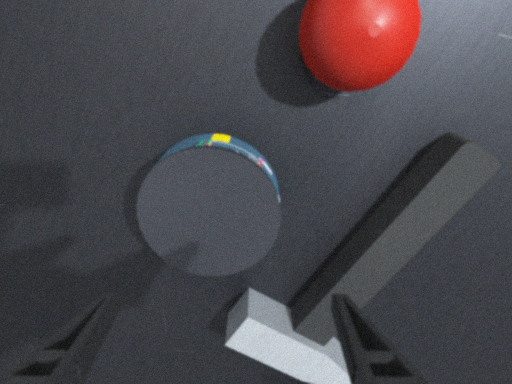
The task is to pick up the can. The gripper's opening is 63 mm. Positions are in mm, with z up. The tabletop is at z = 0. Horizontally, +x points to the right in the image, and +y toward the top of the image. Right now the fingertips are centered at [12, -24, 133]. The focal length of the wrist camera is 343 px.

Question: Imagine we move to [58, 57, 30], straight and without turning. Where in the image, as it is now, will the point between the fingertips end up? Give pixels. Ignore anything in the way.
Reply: [334, 18]

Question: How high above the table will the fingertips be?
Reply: 30 mm

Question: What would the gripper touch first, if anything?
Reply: The ball

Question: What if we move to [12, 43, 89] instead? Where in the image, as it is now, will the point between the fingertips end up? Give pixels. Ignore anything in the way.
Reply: [229, 52]

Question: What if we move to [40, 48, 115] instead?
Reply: [331, 35]

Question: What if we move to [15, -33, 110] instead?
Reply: [239, 275]
